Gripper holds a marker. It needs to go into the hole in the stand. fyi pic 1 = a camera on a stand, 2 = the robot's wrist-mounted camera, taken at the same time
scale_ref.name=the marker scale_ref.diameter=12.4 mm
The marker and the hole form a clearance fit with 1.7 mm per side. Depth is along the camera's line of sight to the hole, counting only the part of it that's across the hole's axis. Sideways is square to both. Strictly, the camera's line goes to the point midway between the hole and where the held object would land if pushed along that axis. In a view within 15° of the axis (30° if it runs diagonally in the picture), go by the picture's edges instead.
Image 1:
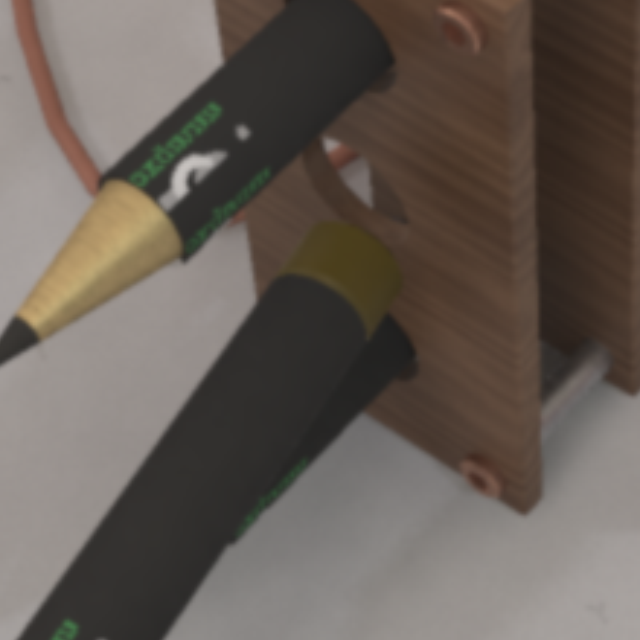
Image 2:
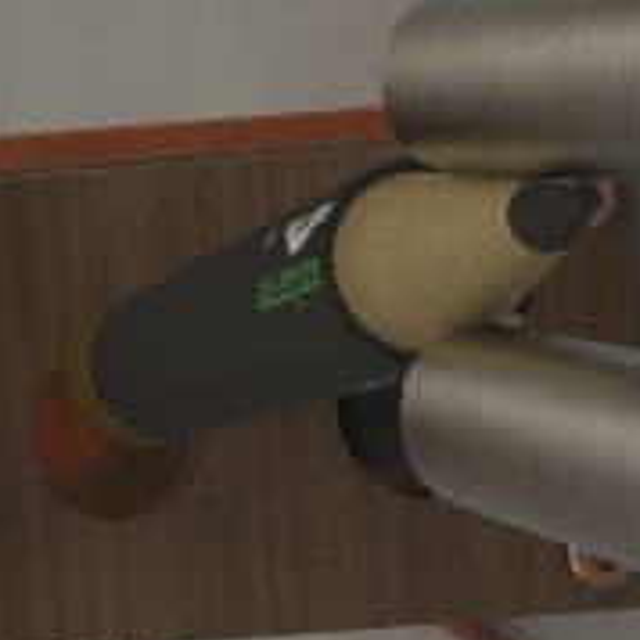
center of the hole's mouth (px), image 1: [355, 192]
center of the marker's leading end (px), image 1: [358, 254]
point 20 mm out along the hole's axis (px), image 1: [238, 306]
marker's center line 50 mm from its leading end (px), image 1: [125, 590]
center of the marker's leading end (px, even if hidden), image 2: [137, 374]
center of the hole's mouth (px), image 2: [117, 433]
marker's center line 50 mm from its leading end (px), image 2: [314, 305]
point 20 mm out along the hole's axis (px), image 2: [190, 464]
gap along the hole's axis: 7 mm
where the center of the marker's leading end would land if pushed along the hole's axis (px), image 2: [114, 366]
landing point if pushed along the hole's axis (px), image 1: [395, 218]
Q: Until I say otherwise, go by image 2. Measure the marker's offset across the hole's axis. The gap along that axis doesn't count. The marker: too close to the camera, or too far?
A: Too close
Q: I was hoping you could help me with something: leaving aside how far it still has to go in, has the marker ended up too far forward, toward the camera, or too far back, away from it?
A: forward
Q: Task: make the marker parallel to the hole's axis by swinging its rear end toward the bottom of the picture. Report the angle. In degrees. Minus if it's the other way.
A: +9.0
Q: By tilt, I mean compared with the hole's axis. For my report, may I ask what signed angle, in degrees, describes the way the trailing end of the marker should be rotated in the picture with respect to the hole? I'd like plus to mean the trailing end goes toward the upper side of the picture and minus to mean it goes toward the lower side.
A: -9.0°
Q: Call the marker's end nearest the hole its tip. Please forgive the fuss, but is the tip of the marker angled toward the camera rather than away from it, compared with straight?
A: No
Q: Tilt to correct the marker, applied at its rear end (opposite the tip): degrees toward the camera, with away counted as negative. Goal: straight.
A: -7.5°
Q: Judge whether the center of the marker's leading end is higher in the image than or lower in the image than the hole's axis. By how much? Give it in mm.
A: higher, 5 mm
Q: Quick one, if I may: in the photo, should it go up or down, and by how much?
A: Down, 5 mm
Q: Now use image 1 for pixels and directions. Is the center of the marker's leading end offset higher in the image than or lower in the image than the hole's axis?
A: lower
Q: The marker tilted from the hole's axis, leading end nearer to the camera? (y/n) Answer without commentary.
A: no
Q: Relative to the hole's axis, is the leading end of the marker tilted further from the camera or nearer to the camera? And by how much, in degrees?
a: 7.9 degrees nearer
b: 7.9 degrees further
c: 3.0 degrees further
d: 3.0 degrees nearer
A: b
